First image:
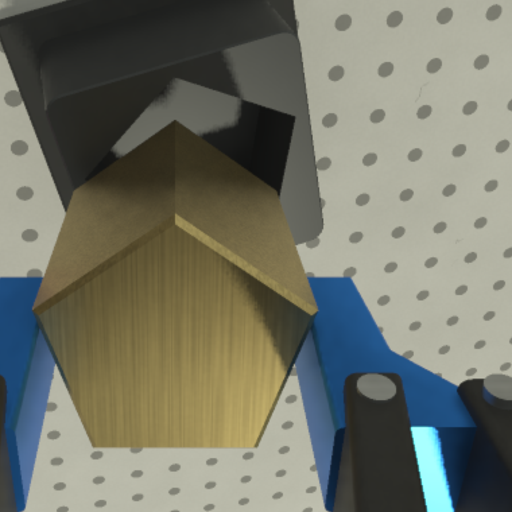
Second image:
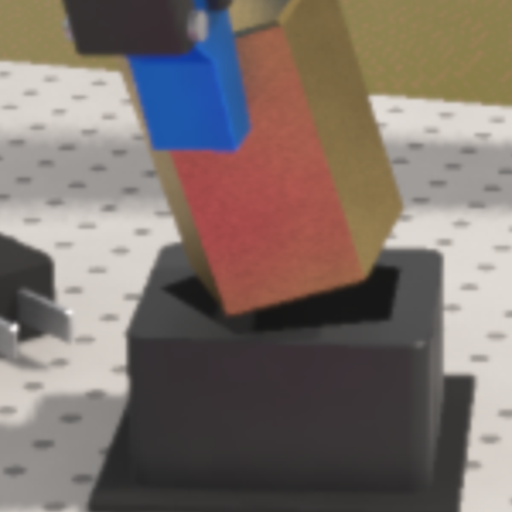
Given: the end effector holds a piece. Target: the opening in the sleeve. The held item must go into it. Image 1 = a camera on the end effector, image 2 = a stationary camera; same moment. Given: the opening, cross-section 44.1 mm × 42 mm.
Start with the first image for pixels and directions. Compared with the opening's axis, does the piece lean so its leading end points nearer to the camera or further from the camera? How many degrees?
further, 16°
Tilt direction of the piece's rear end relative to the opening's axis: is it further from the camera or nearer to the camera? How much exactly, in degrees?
nearer, 16°
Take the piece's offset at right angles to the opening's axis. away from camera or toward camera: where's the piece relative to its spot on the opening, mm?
away from camera, 1.7 mm
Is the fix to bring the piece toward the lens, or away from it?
Toward the lens, 1.7 mm.
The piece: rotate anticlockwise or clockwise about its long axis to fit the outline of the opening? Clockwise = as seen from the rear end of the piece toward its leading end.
anticlockwise
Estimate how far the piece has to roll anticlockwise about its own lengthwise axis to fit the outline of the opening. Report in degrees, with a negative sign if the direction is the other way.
+14
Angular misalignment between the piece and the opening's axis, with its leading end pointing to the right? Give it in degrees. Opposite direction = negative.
+6
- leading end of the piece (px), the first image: (175, 219)
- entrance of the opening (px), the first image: (197, 176)
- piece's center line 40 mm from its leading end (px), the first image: (175, 321)
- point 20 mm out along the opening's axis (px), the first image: (221, 233)
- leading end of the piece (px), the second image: (298, 258)
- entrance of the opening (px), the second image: (290, 291)
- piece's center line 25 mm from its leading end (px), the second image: (255, 130)
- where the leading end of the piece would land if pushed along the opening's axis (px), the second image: (299, 305)
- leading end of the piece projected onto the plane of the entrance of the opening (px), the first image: (166, 195)
